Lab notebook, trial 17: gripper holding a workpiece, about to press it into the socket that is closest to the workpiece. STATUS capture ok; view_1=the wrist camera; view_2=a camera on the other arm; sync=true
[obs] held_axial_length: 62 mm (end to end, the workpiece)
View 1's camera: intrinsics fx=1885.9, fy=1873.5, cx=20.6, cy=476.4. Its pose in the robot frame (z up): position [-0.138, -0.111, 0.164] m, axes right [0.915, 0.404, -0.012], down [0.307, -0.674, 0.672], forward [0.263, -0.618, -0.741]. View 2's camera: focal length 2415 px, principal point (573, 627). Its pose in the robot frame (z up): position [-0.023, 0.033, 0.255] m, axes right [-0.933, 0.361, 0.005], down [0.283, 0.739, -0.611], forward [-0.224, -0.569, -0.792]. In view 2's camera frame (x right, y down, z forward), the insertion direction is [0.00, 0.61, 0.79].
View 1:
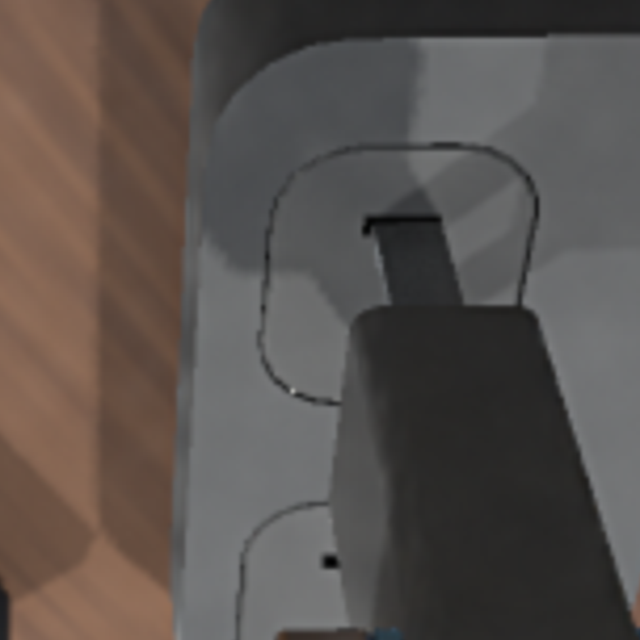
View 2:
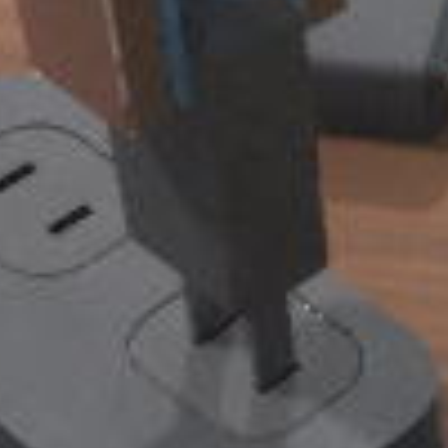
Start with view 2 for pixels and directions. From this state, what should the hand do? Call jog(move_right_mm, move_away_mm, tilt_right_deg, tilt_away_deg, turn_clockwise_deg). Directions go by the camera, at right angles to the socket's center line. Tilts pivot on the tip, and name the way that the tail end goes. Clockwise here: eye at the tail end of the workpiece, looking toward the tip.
jog(0.2, 0.2, 0, 0, 0)
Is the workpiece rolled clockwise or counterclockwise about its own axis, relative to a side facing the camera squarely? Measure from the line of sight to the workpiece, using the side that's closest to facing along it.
counterclockwise
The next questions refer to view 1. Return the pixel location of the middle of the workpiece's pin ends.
(398, 282)
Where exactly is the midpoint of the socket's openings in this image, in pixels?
(394, 282)
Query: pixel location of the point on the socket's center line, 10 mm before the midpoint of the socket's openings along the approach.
(409, 347)
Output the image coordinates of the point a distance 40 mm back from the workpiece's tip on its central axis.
(468, 585)
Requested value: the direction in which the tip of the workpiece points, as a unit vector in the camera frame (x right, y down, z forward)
[0.01, -0.67, 0.74]
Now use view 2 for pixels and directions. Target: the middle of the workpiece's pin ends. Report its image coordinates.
(243, 352)
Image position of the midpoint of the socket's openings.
(245, 352)
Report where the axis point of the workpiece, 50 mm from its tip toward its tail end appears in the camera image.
(199, 55)
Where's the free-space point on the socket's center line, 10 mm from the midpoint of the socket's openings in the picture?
(237, 298)
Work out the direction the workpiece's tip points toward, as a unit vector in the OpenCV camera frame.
[0.00, 0.61, 0.79]
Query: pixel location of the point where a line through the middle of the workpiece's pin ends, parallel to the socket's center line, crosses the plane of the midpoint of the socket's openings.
(243, 353)
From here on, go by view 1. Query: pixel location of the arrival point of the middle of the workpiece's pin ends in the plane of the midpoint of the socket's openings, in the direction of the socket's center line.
(397, 281)
